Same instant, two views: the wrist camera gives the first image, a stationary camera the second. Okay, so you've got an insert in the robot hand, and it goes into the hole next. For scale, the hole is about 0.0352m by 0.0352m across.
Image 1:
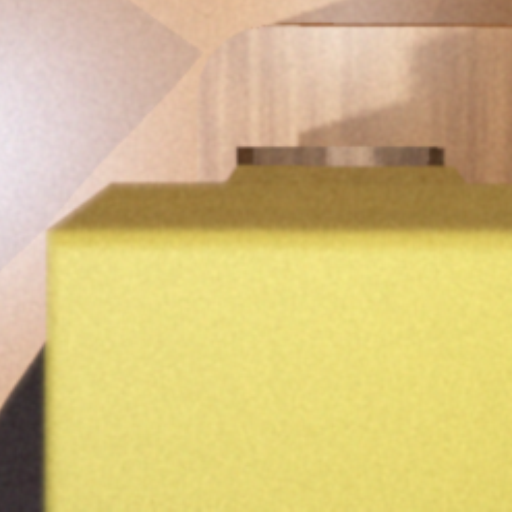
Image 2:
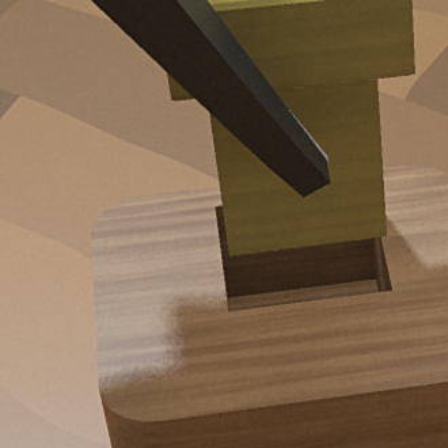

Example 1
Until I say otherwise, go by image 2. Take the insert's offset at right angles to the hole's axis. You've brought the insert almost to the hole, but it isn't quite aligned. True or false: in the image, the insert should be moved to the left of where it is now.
True
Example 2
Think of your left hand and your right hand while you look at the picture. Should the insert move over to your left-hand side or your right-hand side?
It should move over to the left-hand side.
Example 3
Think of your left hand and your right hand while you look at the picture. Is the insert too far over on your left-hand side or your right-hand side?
It's too far over on the right-hand side.
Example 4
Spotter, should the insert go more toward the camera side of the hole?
No
